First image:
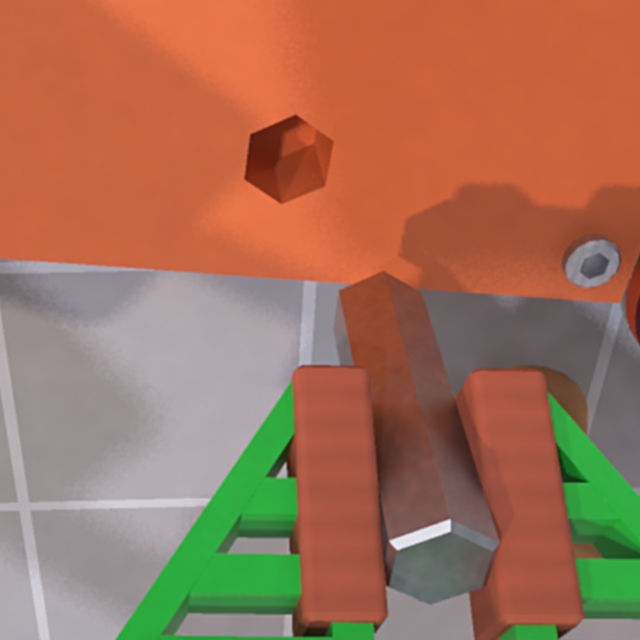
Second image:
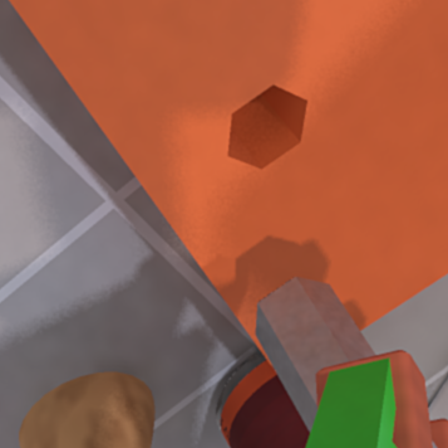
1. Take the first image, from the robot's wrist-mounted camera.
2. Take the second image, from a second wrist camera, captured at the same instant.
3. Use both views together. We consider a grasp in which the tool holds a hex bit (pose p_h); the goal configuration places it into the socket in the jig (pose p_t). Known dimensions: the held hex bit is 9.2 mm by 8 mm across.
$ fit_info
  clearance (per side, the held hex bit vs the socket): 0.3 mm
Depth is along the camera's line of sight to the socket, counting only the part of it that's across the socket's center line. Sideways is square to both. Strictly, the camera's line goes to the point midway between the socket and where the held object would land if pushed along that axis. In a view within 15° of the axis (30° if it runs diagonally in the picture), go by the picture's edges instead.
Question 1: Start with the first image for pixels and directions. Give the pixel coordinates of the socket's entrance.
(288, 160)
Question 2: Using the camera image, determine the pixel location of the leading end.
(376, 307)
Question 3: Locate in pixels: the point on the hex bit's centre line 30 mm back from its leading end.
(431, 533)
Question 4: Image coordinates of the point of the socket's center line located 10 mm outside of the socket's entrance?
(297, 204)
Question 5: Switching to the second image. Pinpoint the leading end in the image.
(289, 305)
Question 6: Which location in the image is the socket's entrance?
(267, 128)
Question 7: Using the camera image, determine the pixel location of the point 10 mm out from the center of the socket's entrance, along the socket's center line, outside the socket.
(310, 183)
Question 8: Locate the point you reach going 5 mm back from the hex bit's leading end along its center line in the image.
(309, 339)
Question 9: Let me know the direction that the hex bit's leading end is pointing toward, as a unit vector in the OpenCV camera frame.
[-0.36, -0.73, 0.58]
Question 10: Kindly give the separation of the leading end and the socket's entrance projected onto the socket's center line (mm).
14.5 mm
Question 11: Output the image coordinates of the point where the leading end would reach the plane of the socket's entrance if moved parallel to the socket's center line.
(233, 222)
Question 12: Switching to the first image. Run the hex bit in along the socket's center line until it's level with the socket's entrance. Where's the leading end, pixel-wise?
(354, 236)
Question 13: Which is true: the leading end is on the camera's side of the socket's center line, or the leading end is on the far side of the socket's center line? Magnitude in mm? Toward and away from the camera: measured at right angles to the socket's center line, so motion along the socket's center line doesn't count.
Far side, 10.8 mm
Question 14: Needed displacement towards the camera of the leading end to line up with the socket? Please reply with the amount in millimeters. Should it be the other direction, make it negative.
10.8
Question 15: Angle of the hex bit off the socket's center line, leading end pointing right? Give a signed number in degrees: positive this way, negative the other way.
1
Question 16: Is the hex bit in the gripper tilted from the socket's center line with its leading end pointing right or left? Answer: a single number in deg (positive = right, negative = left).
1
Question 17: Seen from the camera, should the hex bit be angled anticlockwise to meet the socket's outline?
No
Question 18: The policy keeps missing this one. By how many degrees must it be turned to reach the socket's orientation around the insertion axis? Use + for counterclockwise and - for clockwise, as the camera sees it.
-4°
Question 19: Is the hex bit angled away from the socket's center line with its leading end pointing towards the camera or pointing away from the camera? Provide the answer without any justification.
Towards
